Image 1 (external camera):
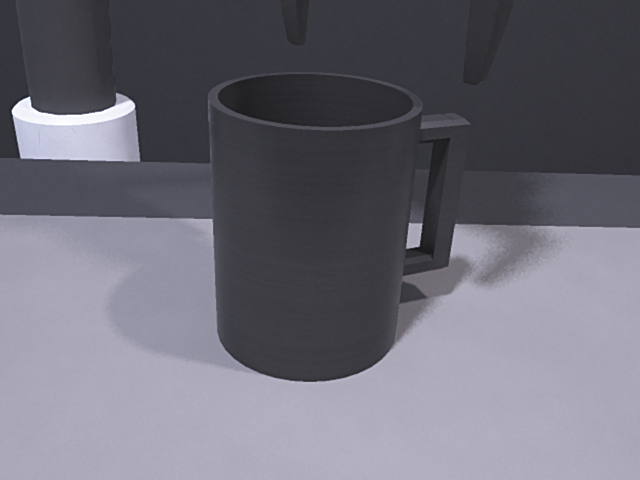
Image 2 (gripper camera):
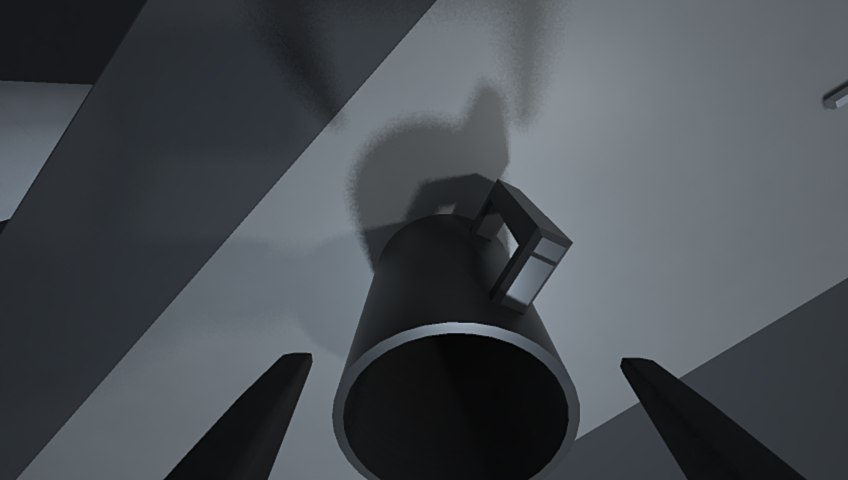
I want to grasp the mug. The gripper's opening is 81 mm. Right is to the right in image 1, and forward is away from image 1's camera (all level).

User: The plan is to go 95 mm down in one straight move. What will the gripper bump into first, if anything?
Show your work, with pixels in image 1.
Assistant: Path of the gripper's tip: (375, 61) to (358, 268)
Height above the table: 110 mm to 15 mm
Nothing is in the way.
Answer: Nothing
